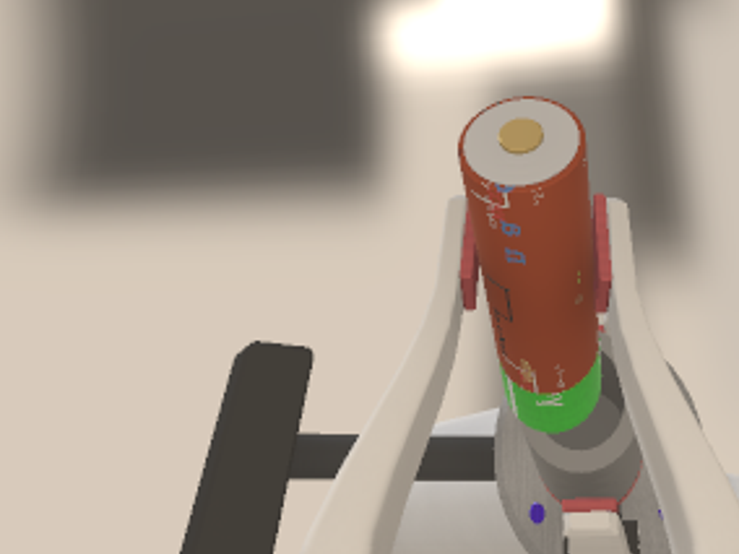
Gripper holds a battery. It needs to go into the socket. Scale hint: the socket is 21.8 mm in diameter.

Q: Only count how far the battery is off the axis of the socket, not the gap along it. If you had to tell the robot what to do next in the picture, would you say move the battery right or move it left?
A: I'd say move it right.
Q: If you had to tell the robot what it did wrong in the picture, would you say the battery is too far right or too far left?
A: I'd say it's too far left.
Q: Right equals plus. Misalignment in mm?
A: -4.9 mm
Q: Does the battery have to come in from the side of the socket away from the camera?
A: No
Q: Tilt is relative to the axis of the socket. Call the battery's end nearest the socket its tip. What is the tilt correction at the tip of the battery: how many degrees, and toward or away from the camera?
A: 9° away from the camera
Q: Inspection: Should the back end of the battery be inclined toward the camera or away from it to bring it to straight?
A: The back end should be inclined 9° toward the camera.
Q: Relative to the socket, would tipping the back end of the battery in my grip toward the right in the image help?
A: No
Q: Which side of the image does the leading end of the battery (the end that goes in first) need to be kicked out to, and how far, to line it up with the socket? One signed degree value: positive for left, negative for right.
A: -3°
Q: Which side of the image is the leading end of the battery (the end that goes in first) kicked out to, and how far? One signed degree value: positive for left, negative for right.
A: 3°
